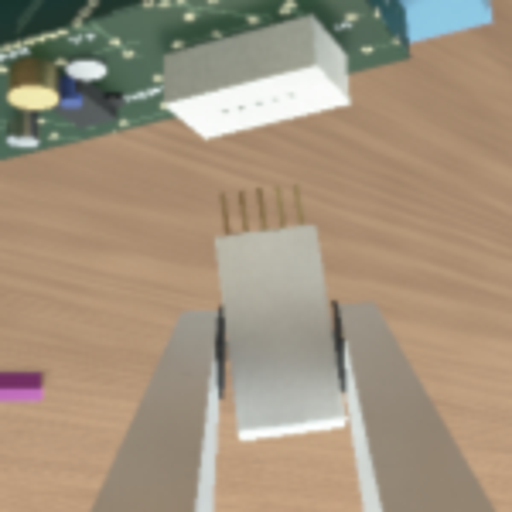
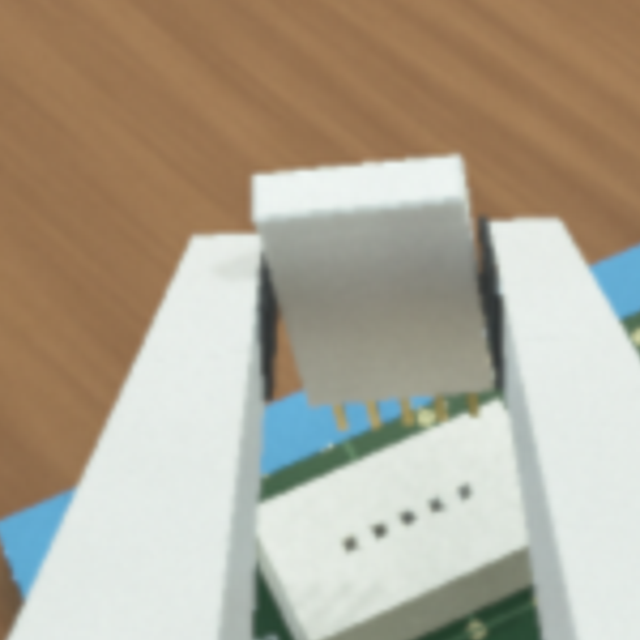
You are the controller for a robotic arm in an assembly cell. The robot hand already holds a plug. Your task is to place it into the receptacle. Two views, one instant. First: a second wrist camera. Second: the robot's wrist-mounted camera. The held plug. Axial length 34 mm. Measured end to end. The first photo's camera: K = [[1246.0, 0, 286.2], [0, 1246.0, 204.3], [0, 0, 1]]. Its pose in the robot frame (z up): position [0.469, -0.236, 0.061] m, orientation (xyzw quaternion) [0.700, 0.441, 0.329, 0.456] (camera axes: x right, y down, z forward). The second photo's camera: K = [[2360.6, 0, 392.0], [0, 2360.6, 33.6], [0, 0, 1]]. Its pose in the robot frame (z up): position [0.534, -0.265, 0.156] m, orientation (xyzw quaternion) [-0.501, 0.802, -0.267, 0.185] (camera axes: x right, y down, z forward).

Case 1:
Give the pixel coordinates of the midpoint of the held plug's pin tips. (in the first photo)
x=259, y=189
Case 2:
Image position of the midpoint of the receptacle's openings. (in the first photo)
x=257, y=103
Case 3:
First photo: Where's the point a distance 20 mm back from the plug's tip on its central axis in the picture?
x=278, y=326
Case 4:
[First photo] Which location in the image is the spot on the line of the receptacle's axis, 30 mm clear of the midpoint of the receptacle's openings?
x=269, y=309
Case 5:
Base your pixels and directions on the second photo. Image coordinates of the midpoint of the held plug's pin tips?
x=409, y=420
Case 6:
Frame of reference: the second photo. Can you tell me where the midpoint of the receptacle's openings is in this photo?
x=408, y=517
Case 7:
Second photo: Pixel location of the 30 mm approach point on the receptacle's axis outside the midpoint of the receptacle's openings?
x=397, y=324
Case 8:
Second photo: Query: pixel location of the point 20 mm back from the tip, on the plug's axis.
x=381, y=291
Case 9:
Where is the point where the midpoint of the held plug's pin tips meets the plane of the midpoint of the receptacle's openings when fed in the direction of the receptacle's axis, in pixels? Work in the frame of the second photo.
x=412, y=492
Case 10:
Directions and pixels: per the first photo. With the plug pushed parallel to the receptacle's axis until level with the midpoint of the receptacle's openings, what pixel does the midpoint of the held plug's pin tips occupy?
x=254, y=111
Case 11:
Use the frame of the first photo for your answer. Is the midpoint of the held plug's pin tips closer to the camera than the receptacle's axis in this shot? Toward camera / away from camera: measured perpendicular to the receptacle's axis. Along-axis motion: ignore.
No
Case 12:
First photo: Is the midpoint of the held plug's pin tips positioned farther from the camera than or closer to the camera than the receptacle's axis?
Farther
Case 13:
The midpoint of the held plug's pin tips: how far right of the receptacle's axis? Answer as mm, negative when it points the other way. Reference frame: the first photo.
-0.5
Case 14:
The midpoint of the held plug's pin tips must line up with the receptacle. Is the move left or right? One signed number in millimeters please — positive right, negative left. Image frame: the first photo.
0.5
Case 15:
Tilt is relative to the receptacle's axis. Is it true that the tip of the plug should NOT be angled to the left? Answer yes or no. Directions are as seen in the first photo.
yes
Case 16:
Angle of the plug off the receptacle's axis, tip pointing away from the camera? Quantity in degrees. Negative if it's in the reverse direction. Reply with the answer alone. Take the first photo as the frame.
2
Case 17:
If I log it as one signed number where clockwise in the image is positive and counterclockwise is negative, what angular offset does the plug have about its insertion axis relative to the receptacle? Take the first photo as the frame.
23°
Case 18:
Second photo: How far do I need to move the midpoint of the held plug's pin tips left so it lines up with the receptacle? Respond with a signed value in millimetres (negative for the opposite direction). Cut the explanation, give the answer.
0.5
